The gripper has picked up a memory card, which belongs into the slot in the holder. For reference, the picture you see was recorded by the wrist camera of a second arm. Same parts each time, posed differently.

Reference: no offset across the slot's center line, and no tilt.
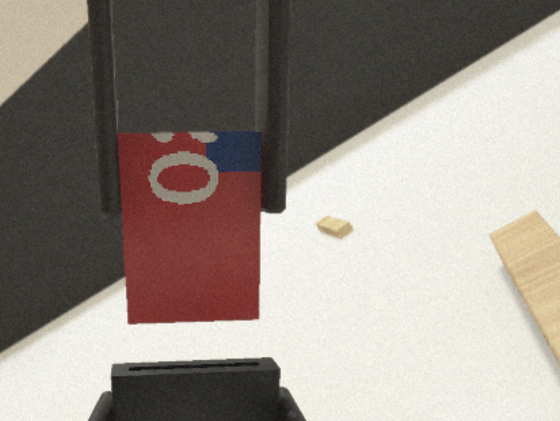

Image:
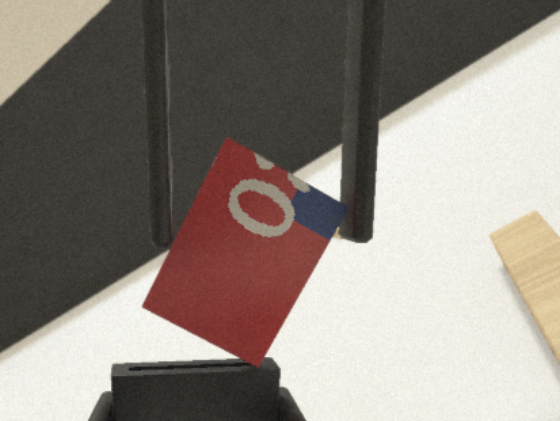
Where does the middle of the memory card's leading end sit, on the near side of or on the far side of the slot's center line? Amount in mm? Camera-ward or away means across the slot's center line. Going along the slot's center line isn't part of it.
1.4 mm to the near side
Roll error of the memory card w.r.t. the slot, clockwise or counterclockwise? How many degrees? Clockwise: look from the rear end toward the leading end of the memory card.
5° clockwise
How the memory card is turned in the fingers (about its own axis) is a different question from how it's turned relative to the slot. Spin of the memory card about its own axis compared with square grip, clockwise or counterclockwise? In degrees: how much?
0°
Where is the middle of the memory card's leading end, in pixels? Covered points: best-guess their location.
(200, 337)
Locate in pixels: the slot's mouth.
(194, 366)

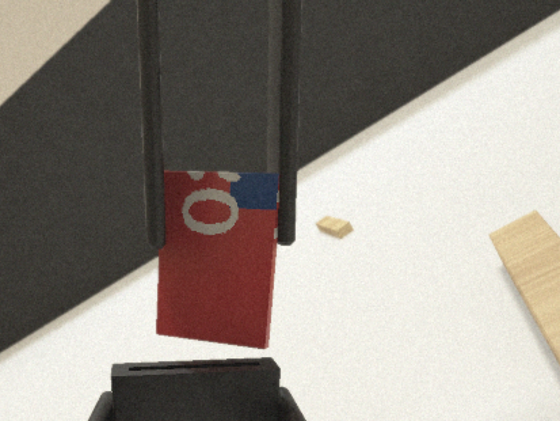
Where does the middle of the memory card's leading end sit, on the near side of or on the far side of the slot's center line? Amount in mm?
10.0 mm to the far side
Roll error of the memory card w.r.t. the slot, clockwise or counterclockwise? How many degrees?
31° clockwise
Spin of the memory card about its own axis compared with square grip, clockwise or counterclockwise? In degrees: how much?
31° clockwise
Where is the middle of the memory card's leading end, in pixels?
(210, 341)
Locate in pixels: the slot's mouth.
(194, 366)

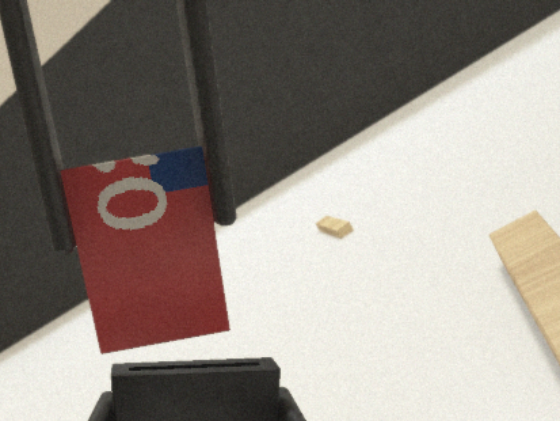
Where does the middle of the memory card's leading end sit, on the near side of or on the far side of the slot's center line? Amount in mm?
0.6 mm to the near side
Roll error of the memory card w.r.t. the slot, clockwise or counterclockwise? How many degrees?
0°
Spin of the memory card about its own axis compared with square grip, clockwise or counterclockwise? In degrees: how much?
0°
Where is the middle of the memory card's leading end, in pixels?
(165, 341)
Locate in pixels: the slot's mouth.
(194, 366)

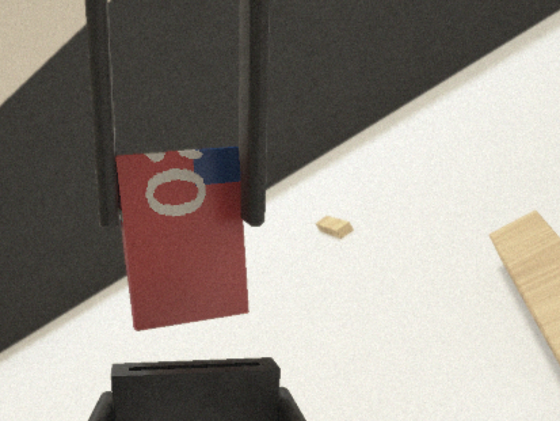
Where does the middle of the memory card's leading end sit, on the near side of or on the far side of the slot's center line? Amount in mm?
11.6 mm to the far side
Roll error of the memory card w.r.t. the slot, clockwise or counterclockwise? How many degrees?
16° counterclockwise
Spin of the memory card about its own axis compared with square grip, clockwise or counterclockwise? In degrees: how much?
16° counterclockwise
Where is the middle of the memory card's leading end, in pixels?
(192, 321)
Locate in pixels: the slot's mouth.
(194, 366)

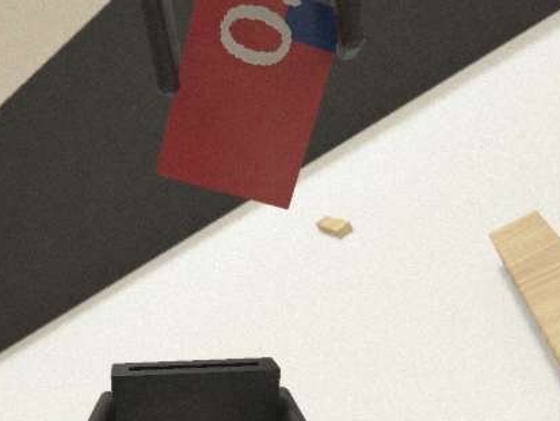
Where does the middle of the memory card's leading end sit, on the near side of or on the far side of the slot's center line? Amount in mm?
2.2 mm to the far side
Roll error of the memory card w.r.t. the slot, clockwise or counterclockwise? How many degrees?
2° clockwise
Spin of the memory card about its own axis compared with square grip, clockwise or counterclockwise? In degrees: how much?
12° counterclockwise
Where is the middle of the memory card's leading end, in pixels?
(222, 192)
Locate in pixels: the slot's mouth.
(194, 366)

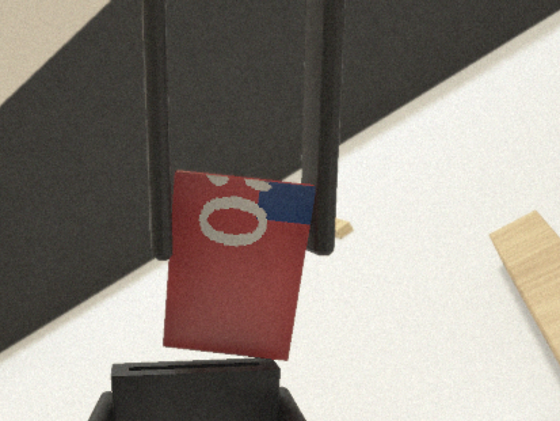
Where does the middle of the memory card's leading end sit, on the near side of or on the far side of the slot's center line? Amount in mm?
3.7 mm to the far side
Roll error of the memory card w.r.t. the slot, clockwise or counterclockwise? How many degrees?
9° clockwise
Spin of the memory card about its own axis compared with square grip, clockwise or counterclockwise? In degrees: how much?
10° clockwise
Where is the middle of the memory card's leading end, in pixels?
(225, 352)
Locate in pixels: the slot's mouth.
(194, 366)

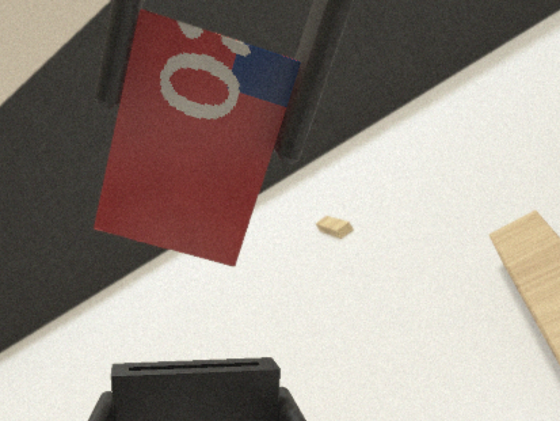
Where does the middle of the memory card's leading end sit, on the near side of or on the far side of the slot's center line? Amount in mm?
7.4 mm to the near side
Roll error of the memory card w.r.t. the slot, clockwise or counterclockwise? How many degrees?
2° clockwise
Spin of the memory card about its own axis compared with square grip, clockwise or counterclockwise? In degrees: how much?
0°
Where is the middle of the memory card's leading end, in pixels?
(165, 246)
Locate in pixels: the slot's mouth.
(194, 366)
